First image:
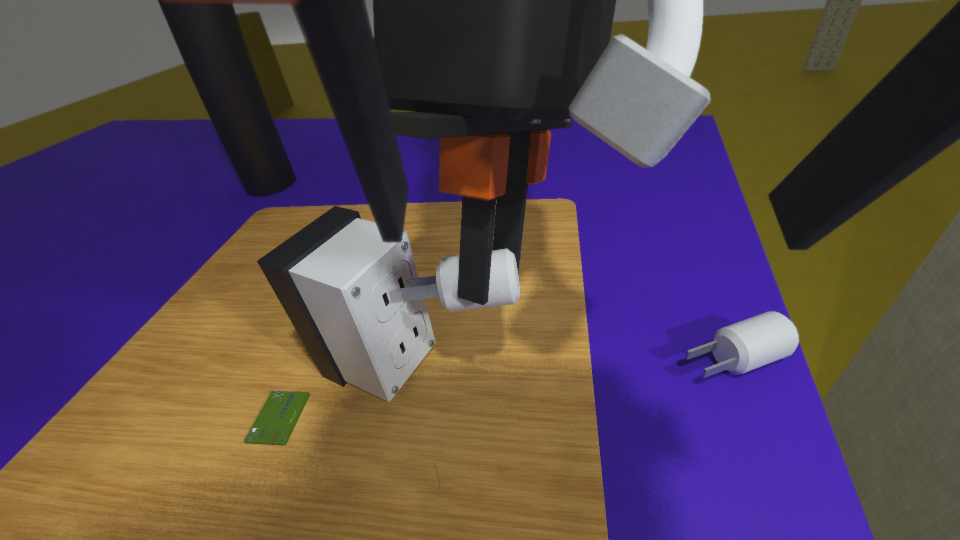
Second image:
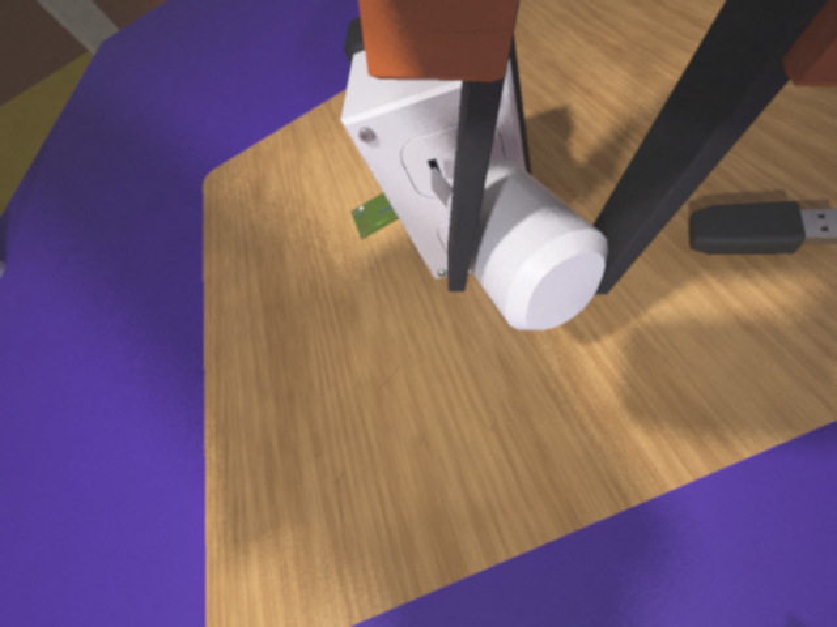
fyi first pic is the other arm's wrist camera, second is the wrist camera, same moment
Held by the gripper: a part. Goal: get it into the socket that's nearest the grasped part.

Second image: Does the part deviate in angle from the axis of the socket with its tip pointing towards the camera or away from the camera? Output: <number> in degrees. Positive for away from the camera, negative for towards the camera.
+13

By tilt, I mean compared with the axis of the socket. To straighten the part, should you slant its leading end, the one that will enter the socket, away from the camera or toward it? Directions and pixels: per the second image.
toward
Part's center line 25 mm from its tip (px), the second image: (492, 216)
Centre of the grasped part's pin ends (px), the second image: (452, 173)
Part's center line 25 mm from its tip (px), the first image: (454, 283)
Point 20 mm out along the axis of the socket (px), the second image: (455, 211)
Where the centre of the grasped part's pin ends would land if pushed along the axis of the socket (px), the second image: (452, 155)

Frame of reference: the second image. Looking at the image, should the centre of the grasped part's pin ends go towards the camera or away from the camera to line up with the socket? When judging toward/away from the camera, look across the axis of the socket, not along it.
Away

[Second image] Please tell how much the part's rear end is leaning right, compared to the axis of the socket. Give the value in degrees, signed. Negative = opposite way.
+23

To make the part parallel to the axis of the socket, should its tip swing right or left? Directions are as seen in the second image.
Right

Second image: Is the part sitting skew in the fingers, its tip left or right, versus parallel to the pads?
Left
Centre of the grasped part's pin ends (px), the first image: (405, 290)
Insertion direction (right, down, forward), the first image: [-0.87, -0.24, 0.43]
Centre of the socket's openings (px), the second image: (454, 163)
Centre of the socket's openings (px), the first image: (393, 291)

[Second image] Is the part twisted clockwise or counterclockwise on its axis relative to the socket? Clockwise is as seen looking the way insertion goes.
Clockwise

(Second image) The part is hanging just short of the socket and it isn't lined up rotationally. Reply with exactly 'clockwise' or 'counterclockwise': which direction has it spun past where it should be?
clockwise
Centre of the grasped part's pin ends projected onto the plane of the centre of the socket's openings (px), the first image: (392, 286)

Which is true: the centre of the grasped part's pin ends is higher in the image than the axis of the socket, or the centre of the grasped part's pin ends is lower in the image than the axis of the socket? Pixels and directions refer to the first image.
Higher

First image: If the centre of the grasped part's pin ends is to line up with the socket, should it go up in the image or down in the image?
Down
